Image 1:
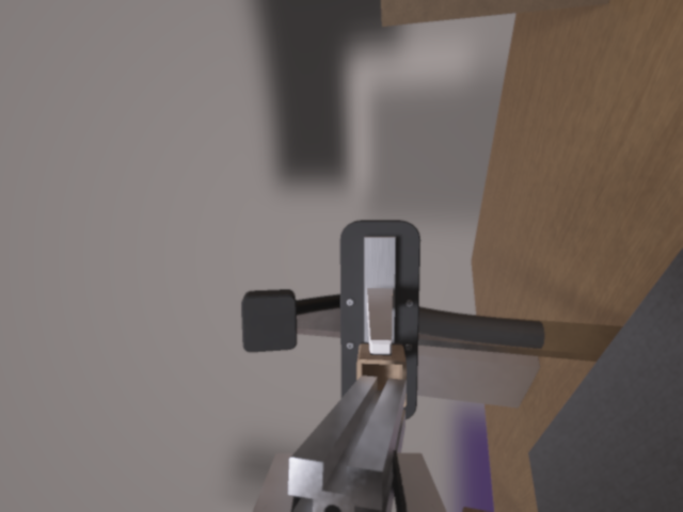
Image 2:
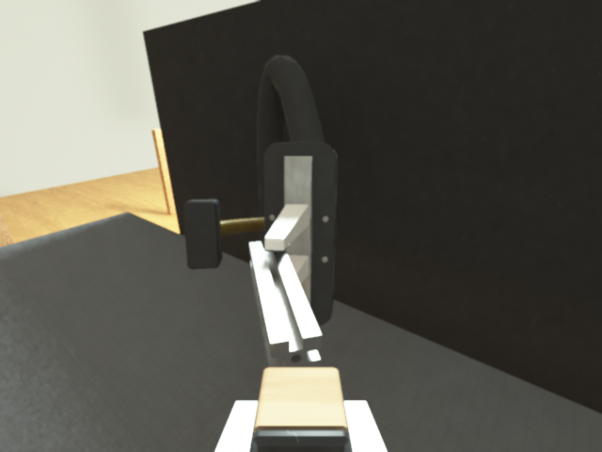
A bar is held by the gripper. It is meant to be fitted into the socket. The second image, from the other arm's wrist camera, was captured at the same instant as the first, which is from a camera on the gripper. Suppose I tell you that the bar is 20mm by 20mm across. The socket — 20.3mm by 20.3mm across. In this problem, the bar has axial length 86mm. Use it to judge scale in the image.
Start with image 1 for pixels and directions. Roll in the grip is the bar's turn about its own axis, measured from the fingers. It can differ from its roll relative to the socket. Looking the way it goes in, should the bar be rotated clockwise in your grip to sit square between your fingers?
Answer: No
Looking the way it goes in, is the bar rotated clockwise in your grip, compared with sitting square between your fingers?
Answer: Yes
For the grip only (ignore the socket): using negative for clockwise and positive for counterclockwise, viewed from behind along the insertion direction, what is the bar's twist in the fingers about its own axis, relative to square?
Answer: -3°
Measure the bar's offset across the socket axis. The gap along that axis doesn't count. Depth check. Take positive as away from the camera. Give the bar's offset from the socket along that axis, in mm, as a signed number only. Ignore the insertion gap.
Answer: -1.8
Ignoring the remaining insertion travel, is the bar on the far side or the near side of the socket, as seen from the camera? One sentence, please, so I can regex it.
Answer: It is on the near side.
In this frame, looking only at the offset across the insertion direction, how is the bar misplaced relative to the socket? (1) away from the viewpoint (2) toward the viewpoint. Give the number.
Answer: 2
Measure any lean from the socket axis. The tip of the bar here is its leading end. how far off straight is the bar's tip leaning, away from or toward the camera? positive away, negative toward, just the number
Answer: +14°
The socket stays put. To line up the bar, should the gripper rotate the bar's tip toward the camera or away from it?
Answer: Rotate the tip 14° toward the camera.
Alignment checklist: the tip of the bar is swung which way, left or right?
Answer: right
